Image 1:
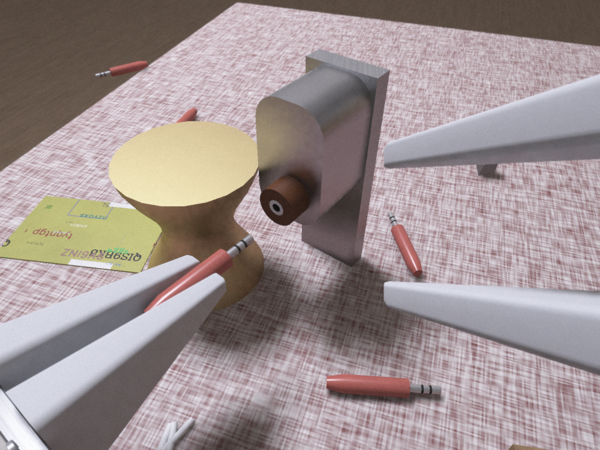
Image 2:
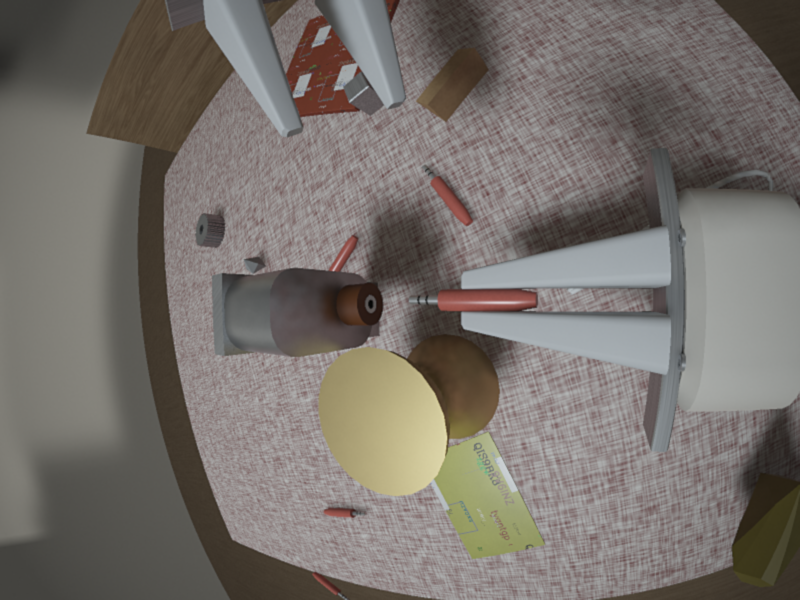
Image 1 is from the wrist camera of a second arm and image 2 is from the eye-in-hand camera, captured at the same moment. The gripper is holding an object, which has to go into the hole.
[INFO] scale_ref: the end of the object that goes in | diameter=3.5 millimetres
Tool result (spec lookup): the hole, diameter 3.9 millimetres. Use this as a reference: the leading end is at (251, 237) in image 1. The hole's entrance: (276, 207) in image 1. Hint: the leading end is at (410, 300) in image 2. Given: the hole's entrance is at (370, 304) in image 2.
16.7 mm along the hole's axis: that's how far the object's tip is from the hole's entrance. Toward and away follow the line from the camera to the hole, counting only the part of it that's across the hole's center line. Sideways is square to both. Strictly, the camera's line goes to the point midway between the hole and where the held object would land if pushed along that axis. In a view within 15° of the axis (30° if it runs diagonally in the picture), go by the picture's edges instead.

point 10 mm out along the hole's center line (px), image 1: (260, 220)
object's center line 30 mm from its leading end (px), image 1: (192, 283)
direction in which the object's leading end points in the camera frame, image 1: [0.63, -0.52, 0.58]
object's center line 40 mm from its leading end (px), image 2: (510, 300)
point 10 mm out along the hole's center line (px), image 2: (390, 303)
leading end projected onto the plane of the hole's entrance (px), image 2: (376, 301)
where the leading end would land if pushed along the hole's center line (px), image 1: (278, 215)
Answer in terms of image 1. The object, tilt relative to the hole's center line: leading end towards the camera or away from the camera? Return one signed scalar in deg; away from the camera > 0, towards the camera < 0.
-1
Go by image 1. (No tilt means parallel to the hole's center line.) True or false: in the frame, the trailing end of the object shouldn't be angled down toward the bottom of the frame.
False
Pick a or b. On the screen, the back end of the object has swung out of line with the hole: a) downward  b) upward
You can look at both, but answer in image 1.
b
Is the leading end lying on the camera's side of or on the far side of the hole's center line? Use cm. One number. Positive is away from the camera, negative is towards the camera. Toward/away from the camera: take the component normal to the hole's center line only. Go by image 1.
+0.23
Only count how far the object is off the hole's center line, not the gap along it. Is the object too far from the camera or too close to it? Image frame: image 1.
Too far from the camera, by 2.3 mm.
